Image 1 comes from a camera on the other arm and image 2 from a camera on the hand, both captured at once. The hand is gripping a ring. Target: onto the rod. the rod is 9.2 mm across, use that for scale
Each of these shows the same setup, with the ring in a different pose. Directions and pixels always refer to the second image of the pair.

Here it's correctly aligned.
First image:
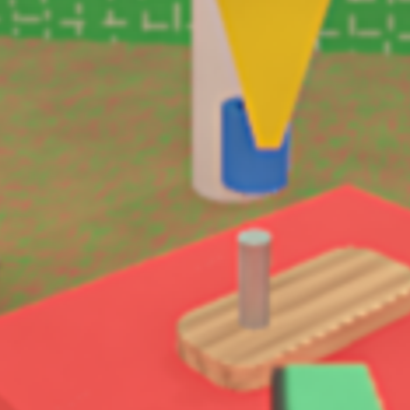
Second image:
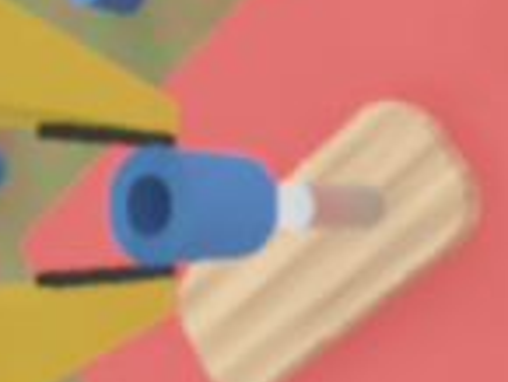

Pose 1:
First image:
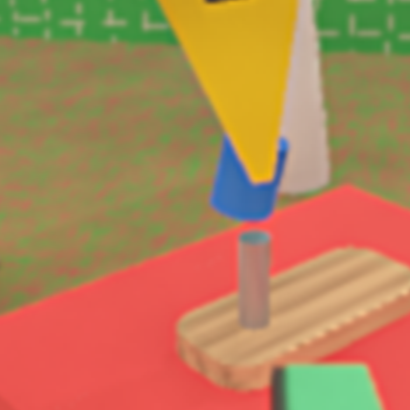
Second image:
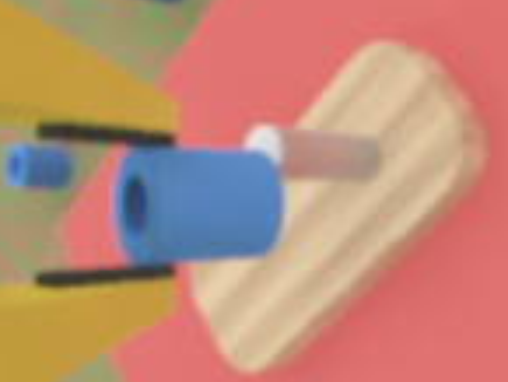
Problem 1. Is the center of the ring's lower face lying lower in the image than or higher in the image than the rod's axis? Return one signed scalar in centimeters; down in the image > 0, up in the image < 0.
0.9
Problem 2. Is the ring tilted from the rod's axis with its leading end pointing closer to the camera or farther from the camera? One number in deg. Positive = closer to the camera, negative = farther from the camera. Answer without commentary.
13
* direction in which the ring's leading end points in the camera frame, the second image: [0.81, -0.02, 0.58]
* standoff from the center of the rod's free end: 0.5 cm
